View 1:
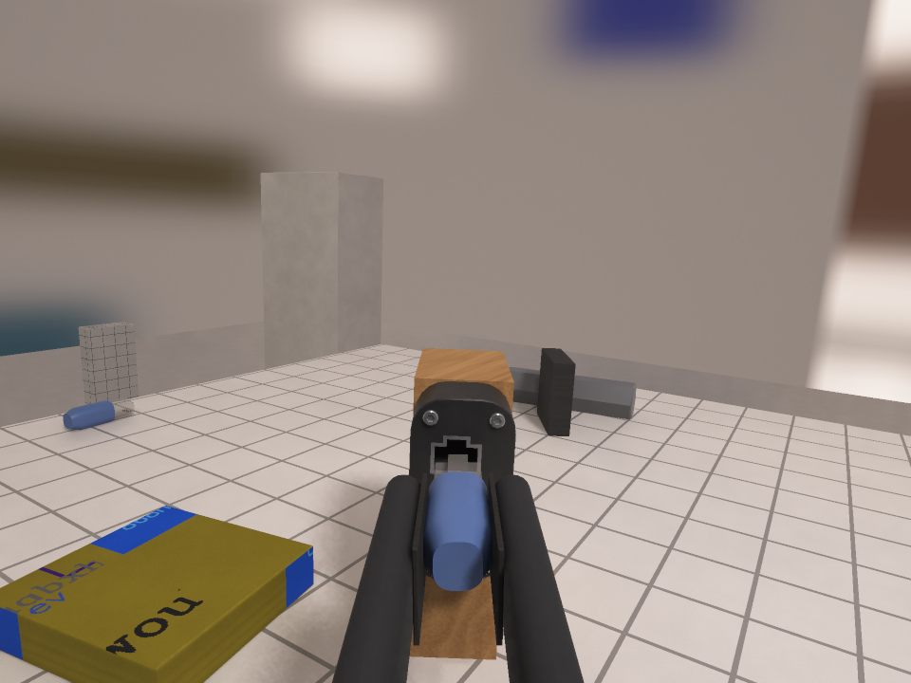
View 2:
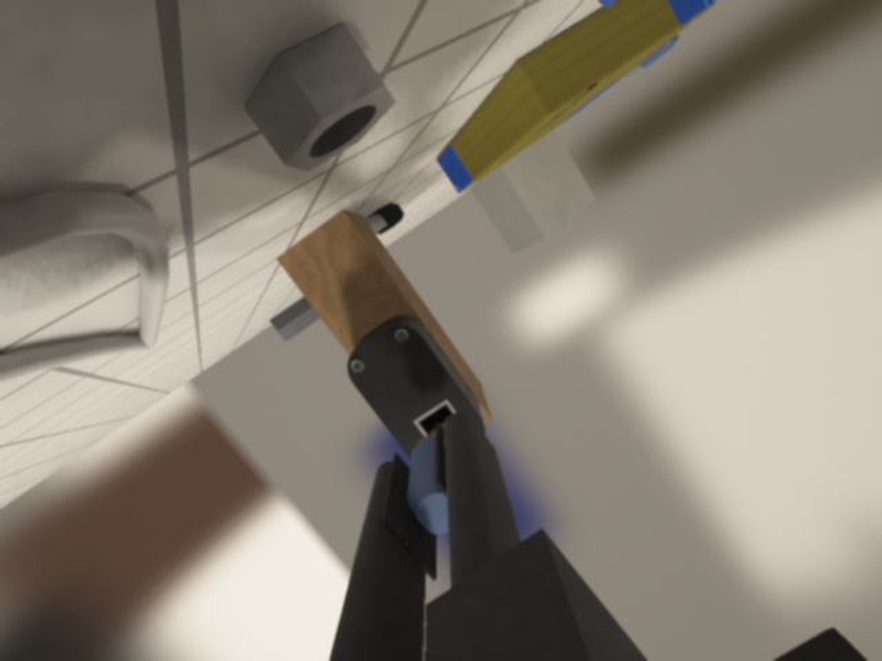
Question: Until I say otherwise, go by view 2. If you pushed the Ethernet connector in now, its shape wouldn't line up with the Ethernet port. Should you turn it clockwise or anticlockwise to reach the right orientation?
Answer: Turn it clockwise.

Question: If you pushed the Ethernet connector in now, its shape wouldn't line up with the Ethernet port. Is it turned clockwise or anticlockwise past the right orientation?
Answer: It's turned anticlockwise past it.

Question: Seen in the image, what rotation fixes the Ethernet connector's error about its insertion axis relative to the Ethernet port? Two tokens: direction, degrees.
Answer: clockwise 3

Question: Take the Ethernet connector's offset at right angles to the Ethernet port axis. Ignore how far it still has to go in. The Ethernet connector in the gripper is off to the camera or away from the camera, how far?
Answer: Away from the camera, 1.0 mm.
